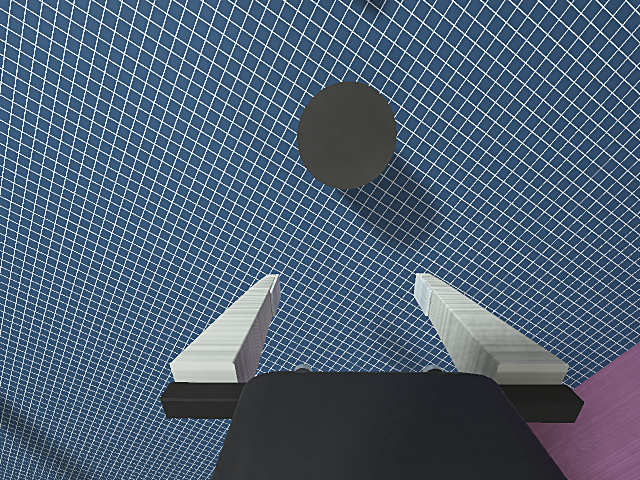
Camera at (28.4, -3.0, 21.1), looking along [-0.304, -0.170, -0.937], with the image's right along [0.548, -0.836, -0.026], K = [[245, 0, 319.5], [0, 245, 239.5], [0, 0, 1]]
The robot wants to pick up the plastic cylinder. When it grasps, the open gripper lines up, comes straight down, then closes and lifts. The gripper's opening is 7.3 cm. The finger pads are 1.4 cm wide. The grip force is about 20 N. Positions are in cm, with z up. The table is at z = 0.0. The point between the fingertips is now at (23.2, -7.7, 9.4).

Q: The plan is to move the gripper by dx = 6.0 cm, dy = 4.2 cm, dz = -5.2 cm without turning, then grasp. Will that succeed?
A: Yes.

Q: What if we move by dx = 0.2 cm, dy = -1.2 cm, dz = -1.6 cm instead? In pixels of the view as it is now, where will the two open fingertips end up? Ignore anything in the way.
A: (303, 278) and (423, 277)

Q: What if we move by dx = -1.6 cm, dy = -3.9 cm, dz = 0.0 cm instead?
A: (322, 336) and (446, 336)

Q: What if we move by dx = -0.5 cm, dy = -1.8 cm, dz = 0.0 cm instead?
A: (303, 306) and (433, 305)

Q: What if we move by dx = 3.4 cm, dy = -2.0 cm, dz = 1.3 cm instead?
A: (347, 269) and (506, 267)
